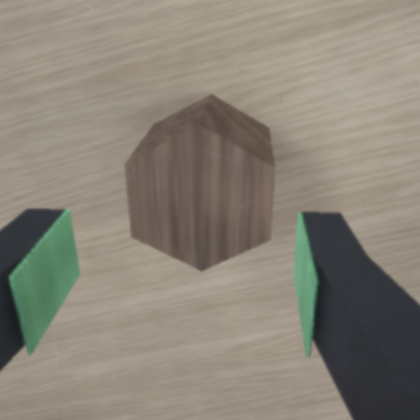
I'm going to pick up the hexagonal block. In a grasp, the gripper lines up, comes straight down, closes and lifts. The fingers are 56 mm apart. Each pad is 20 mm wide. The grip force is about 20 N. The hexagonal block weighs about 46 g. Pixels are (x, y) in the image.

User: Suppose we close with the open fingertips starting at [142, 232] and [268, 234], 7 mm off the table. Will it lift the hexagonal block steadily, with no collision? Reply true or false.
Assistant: false
